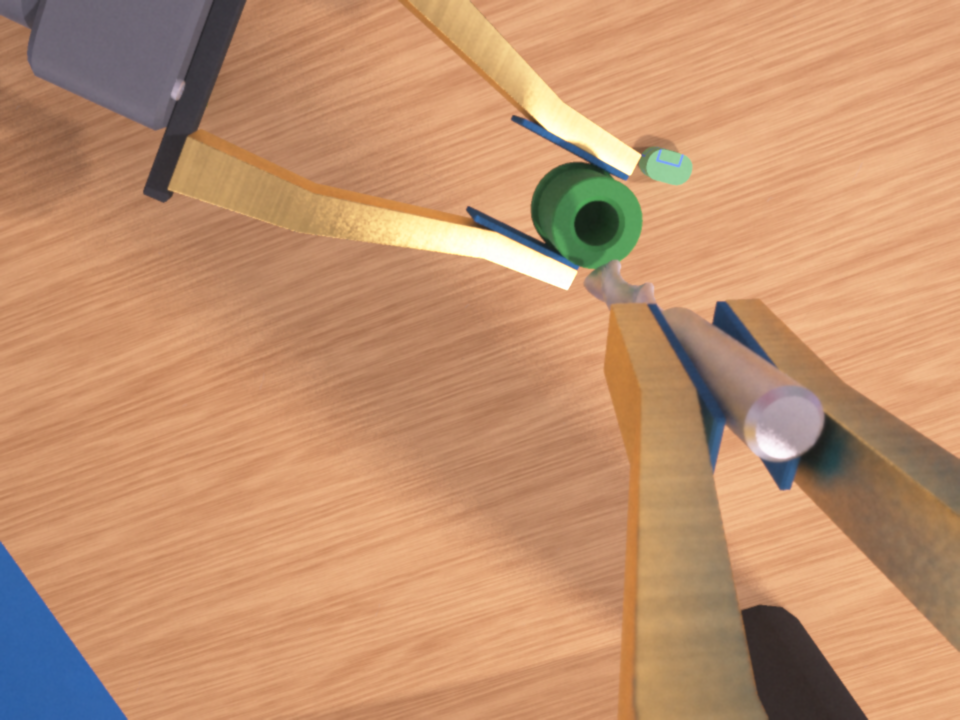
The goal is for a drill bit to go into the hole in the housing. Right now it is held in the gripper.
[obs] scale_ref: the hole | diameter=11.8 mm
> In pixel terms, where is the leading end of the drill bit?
(602, 275)
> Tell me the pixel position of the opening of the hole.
(597, 224)
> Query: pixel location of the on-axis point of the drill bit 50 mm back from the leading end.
(665, 327)
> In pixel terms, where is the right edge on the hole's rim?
(620, 223)
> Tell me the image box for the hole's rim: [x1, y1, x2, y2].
[575, 200, 620, 246]
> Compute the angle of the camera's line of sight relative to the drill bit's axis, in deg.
18.2°
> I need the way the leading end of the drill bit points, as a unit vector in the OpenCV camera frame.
[-0.09, -0.30, 0.95]
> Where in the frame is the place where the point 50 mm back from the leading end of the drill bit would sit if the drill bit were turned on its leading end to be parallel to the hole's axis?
(658, 332)
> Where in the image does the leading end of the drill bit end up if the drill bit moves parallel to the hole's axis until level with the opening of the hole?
(596, 269)
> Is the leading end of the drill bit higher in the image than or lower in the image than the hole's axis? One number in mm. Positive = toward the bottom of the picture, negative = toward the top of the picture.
11.9
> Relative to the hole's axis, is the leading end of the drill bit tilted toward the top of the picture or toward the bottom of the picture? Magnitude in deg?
Down, 1.0°
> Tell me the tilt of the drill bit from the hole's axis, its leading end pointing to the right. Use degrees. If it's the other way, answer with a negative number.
-1.6
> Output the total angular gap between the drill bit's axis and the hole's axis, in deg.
1.9°
